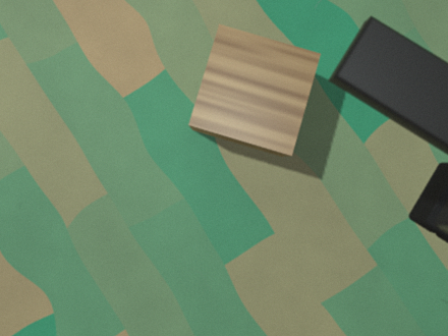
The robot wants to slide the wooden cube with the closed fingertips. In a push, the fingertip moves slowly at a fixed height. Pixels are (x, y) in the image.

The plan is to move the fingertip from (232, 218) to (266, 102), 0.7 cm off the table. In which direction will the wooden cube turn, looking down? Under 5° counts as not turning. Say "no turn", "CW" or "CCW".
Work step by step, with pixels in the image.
In the image, it goes mostly up.
The center of mass is at (252, 94). Projected to the push's height, it's at (250, 98).
The push's line passes right of the center of mass.
Pushing up, right of the center of mass, turns it counterclockwise.
Answer: CCW
